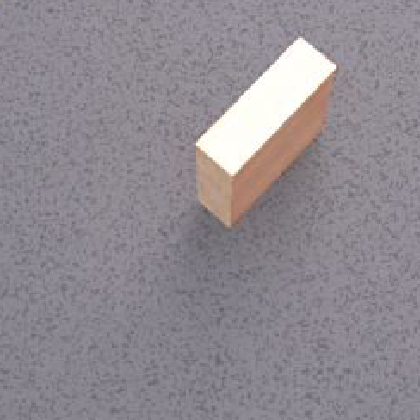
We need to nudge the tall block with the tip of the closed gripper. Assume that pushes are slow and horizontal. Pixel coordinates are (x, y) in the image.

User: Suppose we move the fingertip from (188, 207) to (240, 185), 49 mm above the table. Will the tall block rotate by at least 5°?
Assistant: Yes

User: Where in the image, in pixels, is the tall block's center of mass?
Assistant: (263, 137)

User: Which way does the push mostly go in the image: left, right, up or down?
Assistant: right
